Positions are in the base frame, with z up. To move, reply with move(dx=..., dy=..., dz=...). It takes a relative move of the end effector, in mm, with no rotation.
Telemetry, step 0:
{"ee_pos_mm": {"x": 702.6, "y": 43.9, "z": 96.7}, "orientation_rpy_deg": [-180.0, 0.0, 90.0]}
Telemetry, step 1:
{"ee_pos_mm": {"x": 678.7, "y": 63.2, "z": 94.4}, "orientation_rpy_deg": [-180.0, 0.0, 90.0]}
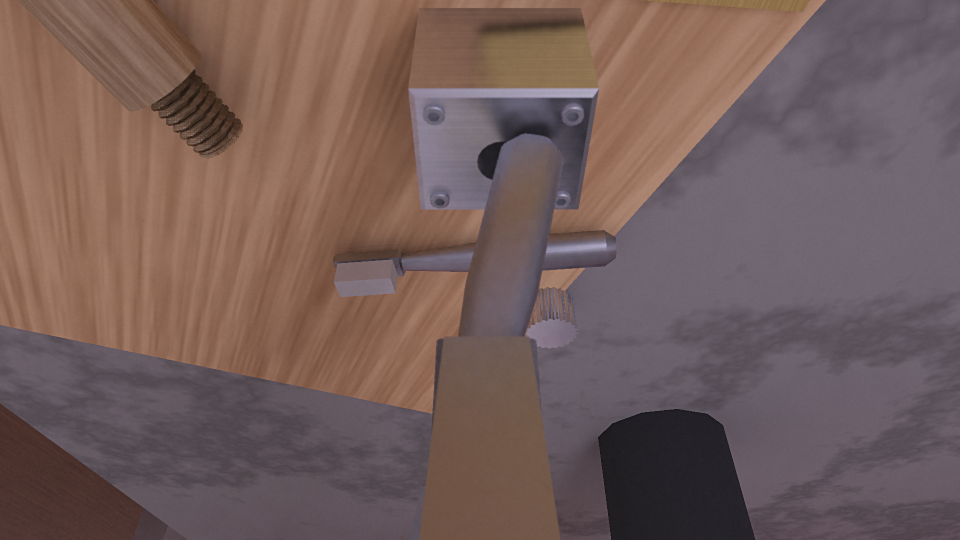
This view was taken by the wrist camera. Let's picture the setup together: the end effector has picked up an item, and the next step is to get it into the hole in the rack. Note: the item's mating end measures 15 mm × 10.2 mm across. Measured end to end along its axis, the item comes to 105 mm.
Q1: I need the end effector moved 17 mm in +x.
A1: move(dx=17.0, dy=0.0, dz=0.0)

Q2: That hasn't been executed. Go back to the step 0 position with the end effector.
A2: move(dx=23.9, dy=-19.3, dz=2.3)
